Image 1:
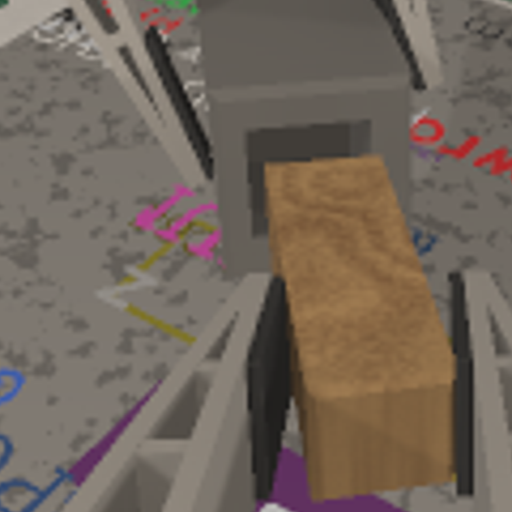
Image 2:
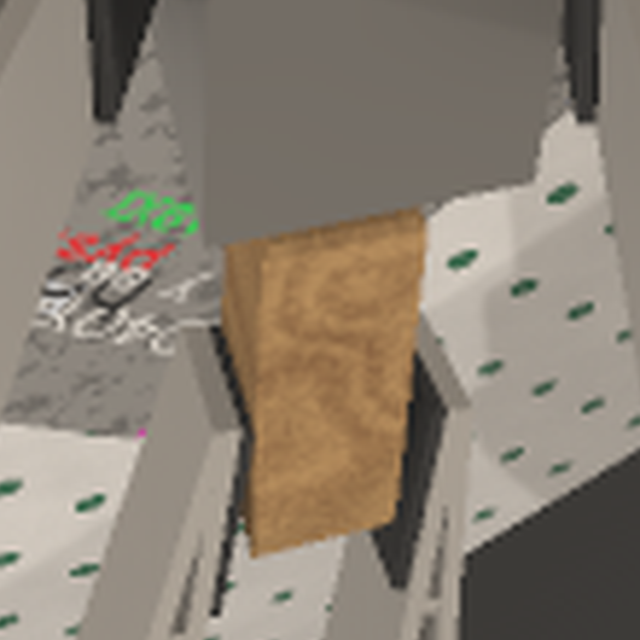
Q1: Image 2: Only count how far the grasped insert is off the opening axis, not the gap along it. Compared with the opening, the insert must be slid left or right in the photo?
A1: Left
